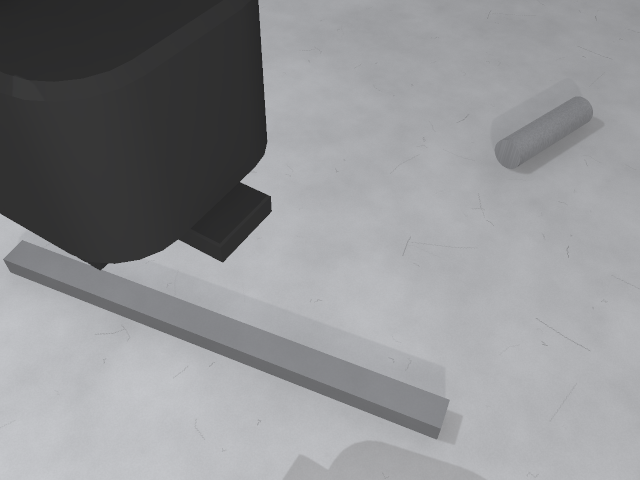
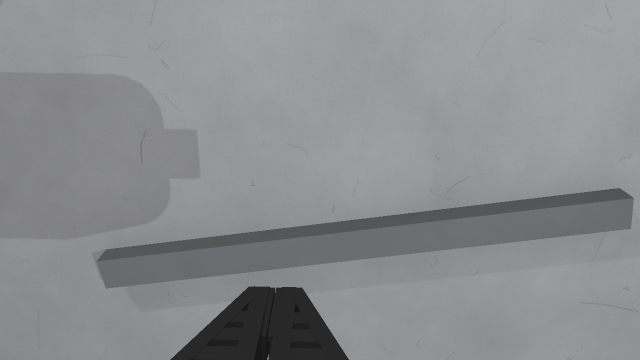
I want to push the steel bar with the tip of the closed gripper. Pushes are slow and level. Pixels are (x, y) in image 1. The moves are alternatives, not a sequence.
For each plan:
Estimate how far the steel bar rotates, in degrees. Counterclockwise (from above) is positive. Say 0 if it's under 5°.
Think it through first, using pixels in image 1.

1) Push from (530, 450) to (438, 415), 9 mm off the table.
Center of mass: (208, 329)
The line of the push goes through the center of mass.
That leaves almost no lever to turn it.
Answer: 0

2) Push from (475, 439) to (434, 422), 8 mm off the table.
Center of mass: (208, 329)
The line of the push goes through the center of mass.
That leaves almost no lever to turn it.
Answer: 0
